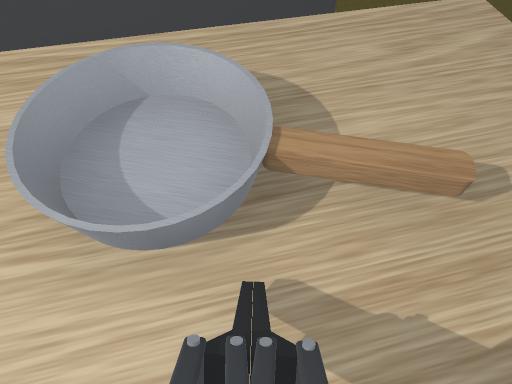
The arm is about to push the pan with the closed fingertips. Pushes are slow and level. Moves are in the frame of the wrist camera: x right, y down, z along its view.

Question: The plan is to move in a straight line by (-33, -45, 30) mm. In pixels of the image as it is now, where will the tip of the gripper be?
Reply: (196, 201)

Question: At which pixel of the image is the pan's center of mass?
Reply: (168, 149)

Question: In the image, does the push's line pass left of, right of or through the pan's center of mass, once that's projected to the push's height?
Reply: Through it

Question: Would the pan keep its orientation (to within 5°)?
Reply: Yes.
